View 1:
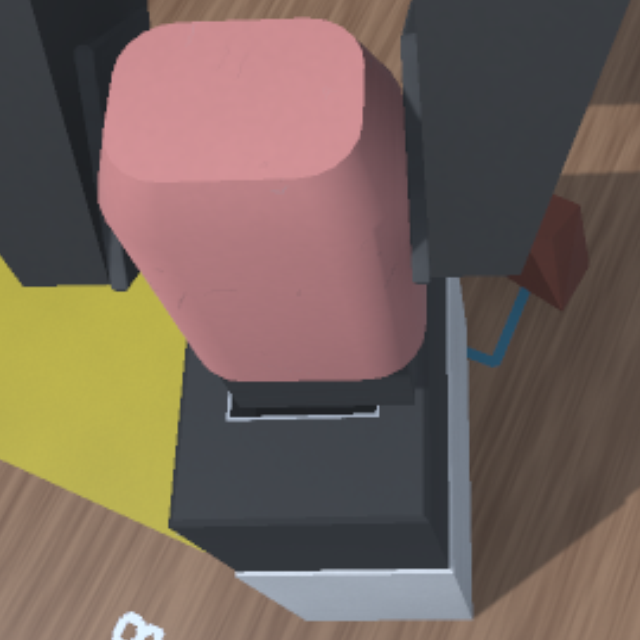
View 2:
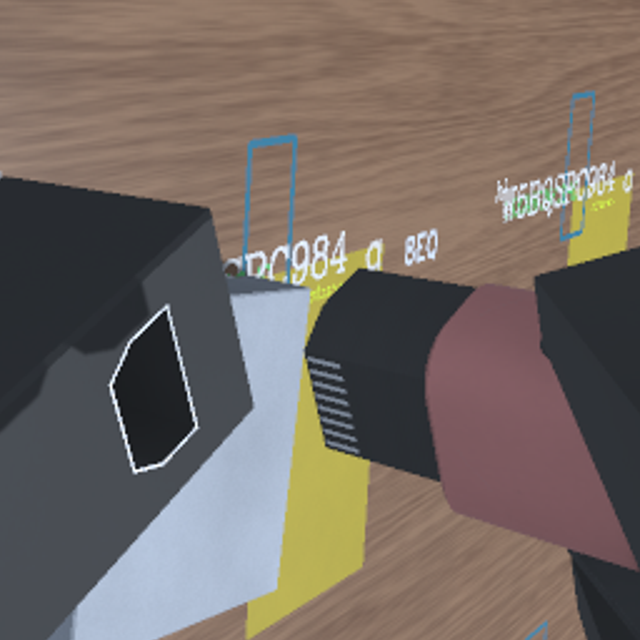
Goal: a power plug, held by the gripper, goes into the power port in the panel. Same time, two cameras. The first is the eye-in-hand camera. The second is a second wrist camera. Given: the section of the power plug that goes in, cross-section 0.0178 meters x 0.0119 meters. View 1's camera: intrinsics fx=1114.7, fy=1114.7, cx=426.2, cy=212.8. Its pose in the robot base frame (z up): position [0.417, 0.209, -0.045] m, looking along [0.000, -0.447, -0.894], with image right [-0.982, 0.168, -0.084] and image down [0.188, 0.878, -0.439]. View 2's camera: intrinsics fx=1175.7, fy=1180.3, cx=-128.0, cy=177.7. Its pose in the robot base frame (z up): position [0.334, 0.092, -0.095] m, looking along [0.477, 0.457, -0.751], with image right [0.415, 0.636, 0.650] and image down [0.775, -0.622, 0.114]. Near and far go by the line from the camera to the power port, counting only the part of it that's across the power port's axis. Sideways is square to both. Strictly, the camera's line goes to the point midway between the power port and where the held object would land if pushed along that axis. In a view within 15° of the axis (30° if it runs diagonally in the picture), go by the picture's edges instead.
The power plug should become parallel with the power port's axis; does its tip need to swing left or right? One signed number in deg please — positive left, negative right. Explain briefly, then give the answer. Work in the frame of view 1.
Tip at (330, 351)
30 mm back along its center line: (280, 218)
If it were straight, that would be at (268, 227)
The difference has a component of 14.3 px right
At about 12.67 px/mm, that's 14.3 / 12.67 = 1.1 mm
Its rear end leans asin(1.1 / 30) = 2° that way, so its tip points left
Answer: -2
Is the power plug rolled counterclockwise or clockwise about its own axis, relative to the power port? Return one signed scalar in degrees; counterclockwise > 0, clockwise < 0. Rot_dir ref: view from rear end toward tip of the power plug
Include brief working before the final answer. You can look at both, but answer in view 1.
Across its tip, its midline runs from (244, 353) to (415, 349)
Matched to the power port, that would run from (244, 353) to (415, 349)
So it's rolled about 0°
Answer: 0
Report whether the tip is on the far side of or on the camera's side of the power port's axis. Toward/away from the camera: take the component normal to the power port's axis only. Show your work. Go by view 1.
View 1: tip at (330, 351), power port at (305, 367)
View 2: tip at (342, 367), power port at (152, 397)
Let g be the gap along the axis, d the offset away from view 1's camera, and s the offset to the right in view 1
s ≈ 3.3 mm
In view 1 it looks 0.1 mm out along the axis: 0.36 g + 0.93 d - 0.03 s = 0.1
In view 2 it looks 17.9 mm out along the axis: 0.84 g - 0.14 d - 0.53 s = 17.9
Solving: g = 22.0 mm, d = -8.3 mm
Answer: camera's side
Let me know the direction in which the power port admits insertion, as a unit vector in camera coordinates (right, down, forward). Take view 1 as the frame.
[0.08, 0.44, 0.89]
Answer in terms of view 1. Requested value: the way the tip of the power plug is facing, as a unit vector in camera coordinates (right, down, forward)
[0.06, 0.46, 0.88]
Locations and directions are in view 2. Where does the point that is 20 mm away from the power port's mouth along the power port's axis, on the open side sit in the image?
(307, 445)
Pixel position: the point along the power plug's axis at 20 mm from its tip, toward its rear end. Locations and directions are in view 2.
(543, 415)
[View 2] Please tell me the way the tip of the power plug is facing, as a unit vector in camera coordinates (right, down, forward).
[-0.62, -0.10, 0.78]
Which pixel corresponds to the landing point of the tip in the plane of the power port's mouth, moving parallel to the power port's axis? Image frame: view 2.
(168, 324)
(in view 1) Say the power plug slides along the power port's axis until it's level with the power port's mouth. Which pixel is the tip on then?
(359, 411)
